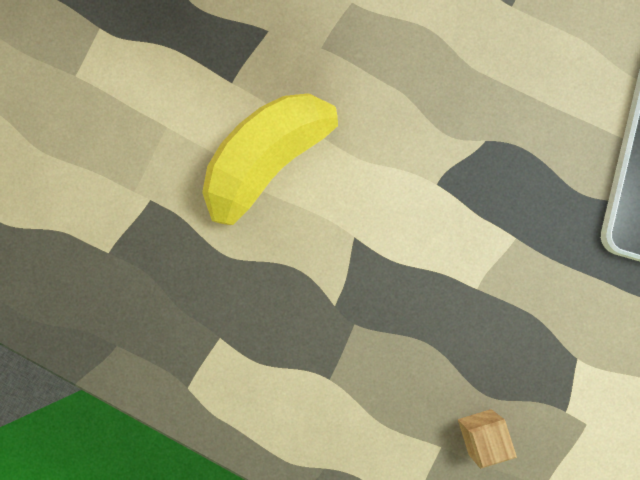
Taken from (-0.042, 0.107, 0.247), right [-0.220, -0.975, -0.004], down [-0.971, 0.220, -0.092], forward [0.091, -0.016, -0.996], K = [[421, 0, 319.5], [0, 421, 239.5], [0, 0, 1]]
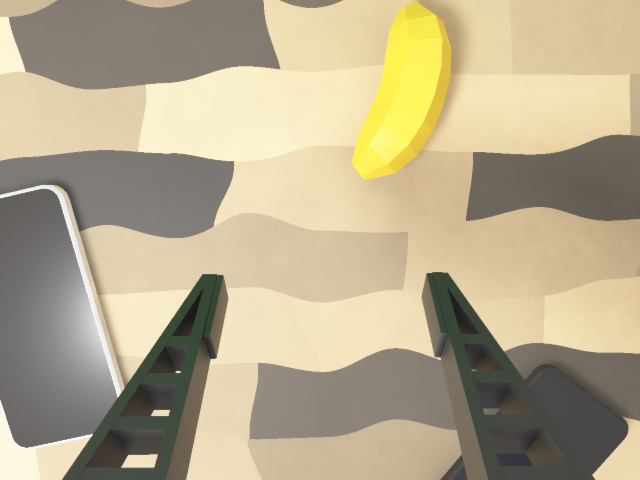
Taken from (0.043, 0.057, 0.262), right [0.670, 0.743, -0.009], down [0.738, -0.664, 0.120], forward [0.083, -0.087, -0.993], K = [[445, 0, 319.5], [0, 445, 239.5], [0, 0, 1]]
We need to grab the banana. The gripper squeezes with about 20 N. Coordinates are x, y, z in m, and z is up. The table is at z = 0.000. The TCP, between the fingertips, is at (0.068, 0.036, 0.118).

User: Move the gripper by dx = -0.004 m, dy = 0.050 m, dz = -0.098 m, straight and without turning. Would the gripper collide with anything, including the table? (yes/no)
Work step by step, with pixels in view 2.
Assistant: Path of the gripper's tip: (324, 285) to (388, 178)
Height above the table: 0.118 m to 0.020 m
Nothing is in the way.
Answer: no
